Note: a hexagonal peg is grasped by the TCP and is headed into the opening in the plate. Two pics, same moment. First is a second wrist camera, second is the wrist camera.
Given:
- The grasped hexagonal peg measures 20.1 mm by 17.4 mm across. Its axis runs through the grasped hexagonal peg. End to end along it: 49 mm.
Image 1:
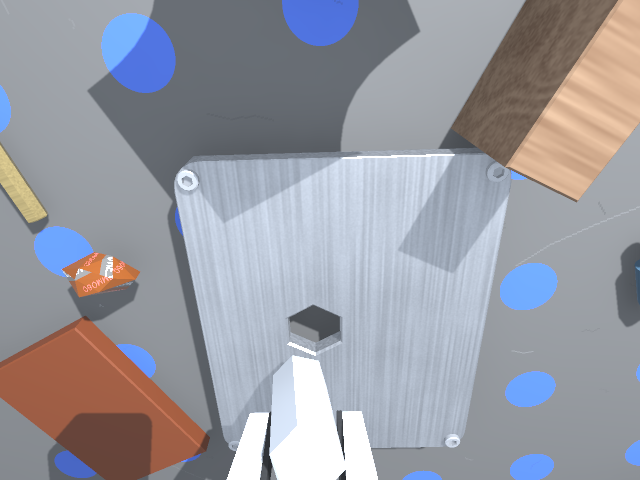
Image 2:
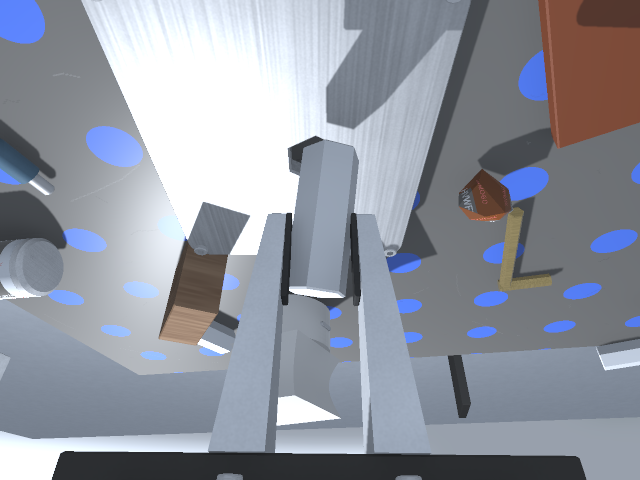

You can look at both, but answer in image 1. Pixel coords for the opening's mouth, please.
(314, 331)
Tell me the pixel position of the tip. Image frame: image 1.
(299, 379)
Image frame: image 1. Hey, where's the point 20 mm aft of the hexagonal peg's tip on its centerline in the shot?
(302, 406)
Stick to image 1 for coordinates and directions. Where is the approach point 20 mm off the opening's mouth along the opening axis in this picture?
(313, 369)
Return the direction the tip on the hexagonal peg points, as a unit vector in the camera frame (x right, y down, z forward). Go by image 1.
[-0.09, -0.09, 0.99]
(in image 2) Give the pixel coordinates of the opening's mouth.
(316, 160)
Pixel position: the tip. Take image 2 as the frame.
(331, 153)
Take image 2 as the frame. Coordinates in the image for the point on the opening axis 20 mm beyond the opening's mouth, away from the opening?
(315, 199)
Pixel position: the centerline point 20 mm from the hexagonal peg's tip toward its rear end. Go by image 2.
(325, 207)
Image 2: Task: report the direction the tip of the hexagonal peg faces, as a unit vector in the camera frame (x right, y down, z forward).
[0.12, -0.96, 0.25]
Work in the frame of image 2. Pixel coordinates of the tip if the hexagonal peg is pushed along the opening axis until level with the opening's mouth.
(331, 132)
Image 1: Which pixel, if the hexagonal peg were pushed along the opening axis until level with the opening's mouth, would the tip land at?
(301, 358)
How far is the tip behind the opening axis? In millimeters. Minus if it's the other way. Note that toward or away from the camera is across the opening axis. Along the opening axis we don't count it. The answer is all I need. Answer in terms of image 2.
-13.6
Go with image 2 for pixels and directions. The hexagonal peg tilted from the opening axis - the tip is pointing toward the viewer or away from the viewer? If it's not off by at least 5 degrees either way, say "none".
toward
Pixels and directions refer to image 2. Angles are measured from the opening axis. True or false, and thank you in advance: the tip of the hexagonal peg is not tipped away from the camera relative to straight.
True
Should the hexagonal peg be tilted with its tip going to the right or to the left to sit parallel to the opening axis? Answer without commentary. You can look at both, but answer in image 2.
left
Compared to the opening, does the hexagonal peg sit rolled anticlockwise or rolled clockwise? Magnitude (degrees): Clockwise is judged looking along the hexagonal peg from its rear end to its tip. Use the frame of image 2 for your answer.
13.2 degrees anticlockwise
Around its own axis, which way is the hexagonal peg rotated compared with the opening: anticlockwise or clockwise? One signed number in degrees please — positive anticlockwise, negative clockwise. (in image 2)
13.2
